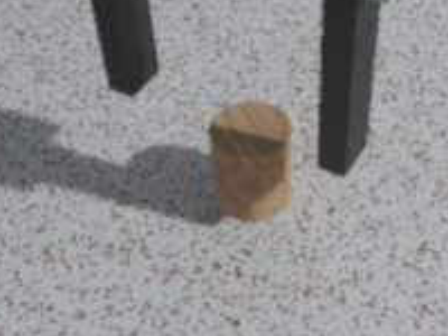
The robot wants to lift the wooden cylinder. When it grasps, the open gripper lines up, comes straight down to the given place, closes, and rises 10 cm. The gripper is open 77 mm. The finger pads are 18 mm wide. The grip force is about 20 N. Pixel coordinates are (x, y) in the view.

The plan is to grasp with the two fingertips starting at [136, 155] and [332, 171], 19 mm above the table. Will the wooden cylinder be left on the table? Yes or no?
No
